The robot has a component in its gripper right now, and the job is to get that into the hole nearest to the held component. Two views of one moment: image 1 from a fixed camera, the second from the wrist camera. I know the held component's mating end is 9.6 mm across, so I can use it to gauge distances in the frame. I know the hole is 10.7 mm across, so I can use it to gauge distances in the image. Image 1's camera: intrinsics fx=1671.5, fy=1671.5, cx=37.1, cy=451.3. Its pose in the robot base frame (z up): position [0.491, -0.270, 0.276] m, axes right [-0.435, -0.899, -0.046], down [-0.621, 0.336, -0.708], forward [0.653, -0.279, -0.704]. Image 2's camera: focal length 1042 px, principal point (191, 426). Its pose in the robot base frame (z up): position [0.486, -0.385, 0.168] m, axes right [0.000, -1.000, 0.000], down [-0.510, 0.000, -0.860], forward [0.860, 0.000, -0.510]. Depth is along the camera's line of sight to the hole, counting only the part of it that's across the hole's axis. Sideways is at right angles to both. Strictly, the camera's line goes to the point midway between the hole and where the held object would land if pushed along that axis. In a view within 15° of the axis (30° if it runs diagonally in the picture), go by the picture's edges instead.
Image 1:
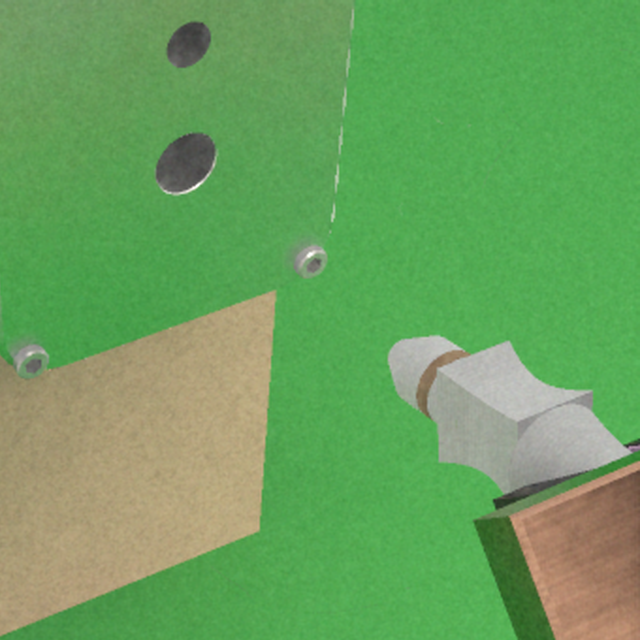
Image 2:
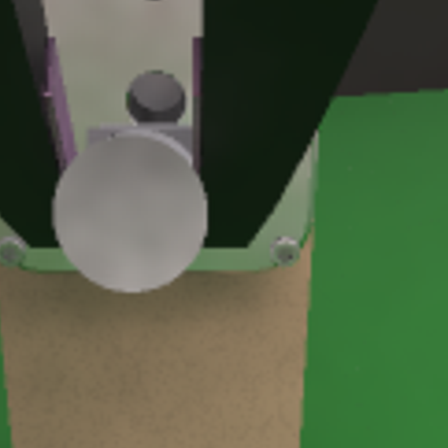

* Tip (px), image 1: (402, 354)
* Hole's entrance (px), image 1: (186, 163)
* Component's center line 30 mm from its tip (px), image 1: (550, 453)
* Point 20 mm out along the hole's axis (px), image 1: (252, 232)
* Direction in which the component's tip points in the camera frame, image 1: [-0.42, -0.44, 0.80]
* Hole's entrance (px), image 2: (156, 102)
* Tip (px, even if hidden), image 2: (150, 176)
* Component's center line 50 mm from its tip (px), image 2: (131, 213)
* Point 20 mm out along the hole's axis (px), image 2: (152, 131)
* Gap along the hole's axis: 56.6 mm
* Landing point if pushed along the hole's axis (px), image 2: (160, 80)
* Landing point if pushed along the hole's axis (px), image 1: (191, 142)
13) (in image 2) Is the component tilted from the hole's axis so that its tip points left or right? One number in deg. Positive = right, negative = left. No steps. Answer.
0
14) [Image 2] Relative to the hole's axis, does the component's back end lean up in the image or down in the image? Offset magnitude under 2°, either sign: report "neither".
Up
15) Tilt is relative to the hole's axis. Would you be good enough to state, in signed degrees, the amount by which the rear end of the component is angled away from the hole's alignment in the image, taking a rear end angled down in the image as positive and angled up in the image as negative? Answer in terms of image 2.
-14°
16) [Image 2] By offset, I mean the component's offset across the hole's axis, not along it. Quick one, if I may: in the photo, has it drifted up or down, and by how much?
Up, 3.8 mm
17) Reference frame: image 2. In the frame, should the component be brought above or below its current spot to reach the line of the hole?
Below
